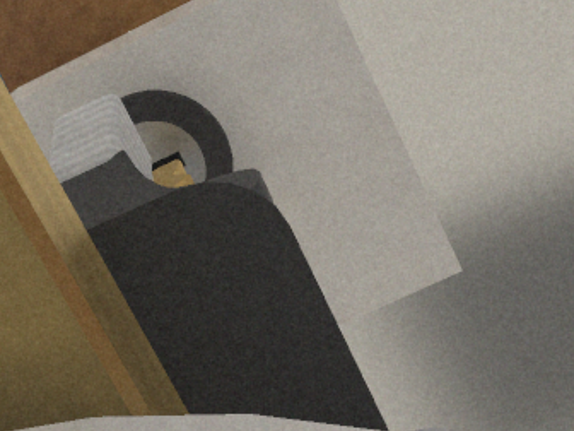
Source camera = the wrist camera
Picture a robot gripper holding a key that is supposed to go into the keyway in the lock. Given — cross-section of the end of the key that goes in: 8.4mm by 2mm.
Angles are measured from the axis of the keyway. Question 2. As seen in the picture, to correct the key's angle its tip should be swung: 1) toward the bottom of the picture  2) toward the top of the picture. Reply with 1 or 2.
2
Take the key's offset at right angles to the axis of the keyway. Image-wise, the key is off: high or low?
High
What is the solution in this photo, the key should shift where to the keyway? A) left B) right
A
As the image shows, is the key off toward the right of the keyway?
Yes
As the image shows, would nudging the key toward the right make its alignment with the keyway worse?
Yes
